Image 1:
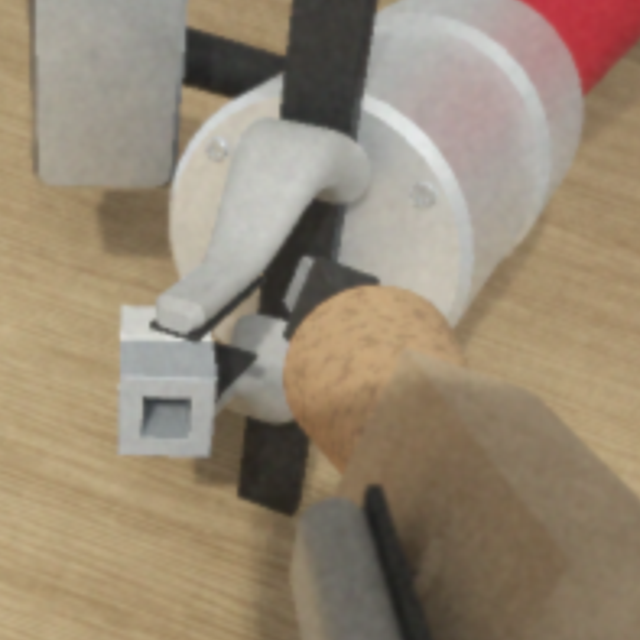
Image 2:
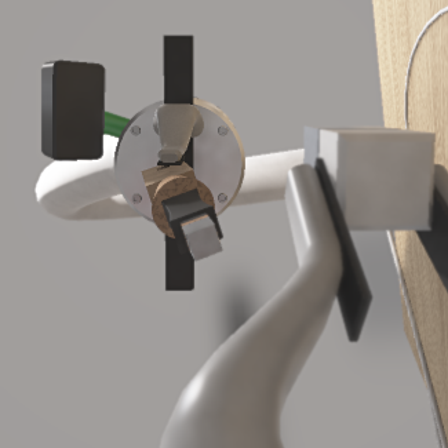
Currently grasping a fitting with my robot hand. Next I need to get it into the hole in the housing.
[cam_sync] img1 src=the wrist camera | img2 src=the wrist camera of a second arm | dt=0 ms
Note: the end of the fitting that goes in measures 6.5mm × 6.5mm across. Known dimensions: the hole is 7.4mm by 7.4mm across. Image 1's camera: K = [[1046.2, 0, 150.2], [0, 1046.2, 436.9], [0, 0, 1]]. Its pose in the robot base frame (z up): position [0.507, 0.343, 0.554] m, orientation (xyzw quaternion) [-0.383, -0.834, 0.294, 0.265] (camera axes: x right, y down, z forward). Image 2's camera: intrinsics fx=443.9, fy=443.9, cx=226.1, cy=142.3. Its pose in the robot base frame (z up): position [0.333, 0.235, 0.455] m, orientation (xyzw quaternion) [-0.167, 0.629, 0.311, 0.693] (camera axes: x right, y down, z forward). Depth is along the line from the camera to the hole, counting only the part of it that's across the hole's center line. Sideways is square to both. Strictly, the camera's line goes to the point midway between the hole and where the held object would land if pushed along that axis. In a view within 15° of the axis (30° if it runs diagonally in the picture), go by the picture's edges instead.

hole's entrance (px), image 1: [166, 418]
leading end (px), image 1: [315, 285]
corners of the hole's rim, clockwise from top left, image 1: [143, 397], [191, 399], [188, 439], [141, 438]
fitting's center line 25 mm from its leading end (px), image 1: [353, 344]
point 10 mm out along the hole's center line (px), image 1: [167, 456]
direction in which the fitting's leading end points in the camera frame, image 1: [-0.02, -0.40, 0.92]
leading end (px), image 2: [205, 243]
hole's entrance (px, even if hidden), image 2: [339, 162]
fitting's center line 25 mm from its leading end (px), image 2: [188, 215]
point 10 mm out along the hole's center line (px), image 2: [326, 156]
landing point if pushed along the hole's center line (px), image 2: [204, 254]
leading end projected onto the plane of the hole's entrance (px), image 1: [308, 262]

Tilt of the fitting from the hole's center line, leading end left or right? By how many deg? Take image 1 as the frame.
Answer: 3 deg left

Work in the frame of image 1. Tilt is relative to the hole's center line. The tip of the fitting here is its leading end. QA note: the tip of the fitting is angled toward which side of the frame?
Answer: Left

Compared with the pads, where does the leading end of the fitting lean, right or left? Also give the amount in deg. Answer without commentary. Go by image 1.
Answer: 0 deg

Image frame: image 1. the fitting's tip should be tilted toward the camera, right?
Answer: yes

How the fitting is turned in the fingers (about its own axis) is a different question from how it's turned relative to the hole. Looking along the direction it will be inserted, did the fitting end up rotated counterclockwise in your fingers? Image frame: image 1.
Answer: No

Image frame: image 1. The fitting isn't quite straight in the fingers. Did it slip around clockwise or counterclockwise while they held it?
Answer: It slipped around clockwise, 18 degrees.

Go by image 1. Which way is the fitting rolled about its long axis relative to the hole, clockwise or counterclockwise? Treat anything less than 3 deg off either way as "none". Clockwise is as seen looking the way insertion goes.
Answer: clockwise

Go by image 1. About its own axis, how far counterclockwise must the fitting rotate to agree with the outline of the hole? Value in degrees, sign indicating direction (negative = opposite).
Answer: 18

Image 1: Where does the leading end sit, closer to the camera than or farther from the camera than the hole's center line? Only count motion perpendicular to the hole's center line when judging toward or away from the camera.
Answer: closer

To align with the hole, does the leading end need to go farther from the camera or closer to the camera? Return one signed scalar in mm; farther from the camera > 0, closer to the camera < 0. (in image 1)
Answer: 22

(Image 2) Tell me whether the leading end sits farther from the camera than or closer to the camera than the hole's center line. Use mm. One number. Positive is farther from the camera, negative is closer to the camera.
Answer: 2

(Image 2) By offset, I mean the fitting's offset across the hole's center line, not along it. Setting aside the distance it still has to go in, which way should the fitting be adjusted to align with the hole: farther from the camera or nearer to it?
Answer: Nearer
